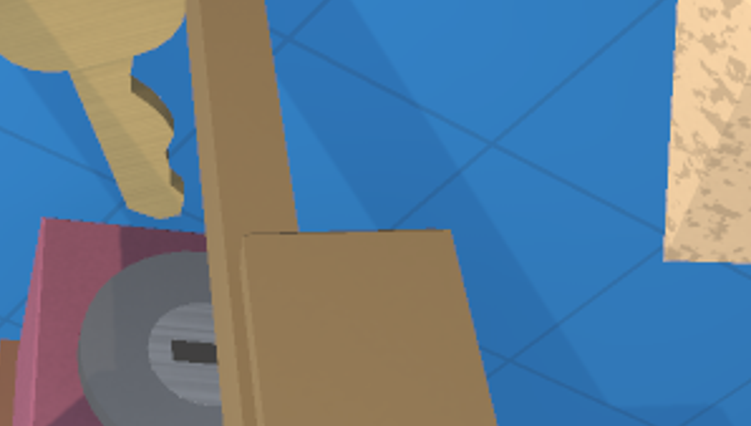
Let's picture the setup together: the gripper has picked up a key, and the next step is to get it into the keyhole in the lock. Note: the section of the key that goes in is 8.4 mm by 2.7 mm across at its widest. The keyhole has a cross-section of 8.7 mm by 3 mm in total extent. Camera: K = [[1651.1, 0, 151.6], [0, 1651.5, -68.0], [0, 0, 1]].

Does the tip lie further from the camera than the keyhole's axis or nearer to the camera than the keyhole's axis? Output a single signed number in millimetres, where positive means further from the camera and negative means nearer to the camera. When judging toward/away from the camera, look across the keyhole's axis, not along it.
+9.8
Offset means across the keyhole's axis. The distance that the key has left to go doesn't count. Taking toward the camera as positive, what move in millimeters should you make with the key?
9.8 mm
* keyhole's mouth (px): [208, 353]
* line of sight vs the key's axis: 42.1 degrees
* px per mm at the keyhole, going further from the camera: 6.9
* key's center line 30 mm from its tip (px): [96, 31]
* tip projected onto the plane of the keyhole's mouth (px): [153, 269]
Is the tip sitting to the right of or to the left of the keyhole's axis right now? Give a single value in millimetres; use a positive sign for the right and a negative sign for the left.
-8.9
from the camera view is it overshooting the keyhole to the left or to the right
to the left
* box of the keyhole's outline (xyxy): [171, 339, 245, 367]
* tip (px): [169, 208]
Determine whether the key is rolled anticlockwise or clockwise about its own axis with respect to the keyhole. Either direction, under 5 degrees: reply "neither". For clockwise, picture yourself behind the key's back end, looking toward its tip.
neither
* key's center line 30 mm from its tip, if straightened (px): [215, 22]
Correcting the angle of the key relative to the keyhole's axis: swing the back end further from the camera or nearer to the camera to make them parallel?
further
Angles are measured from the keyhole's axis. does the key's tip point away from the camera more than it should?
yes
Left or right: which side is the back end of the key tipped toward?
Left
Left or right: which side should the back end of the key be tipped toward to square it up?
Right
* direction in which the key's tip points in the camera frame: [0.26, 0.73, 0.63]
